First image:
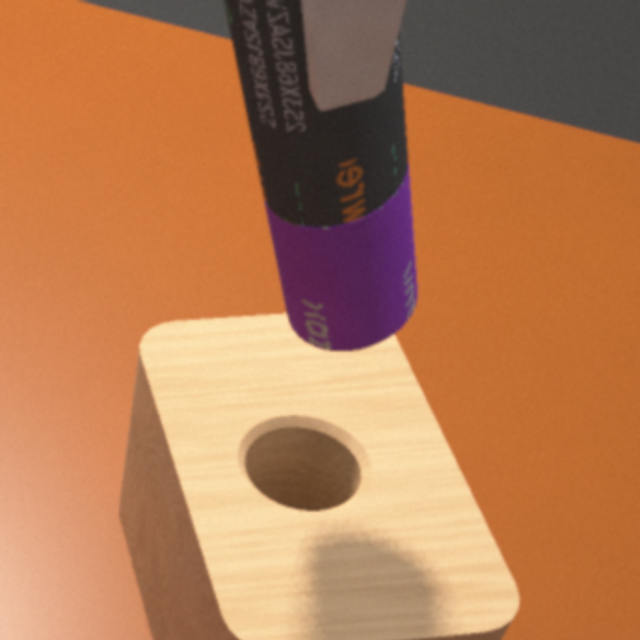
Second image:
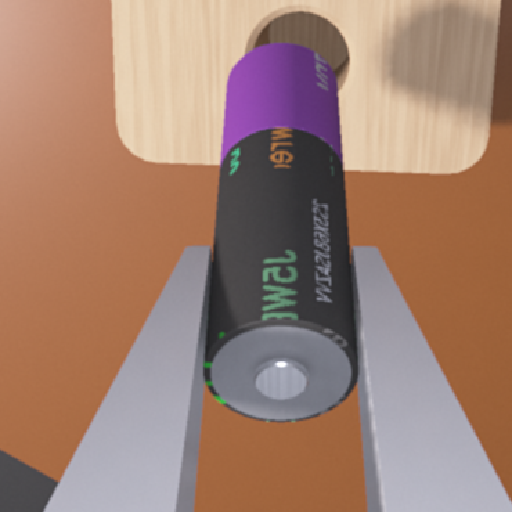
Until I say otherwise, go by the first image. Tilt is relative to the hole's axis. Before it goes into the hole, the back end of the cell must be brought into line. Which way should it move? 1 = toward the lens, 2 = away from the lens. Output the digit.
2

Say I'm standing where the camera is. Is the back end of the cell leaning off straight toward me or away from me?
Toward

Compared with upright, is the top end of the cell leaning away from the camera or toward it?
toward

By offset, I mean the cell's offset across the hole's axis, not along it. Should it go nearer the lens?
Yes

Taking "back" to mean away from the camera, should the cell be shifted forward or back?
forward

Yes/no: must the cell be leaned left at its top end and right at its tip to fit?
no

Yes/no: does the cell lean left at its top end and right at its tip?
yes

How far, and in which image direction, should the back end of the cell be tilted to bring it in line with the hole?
16° to the right
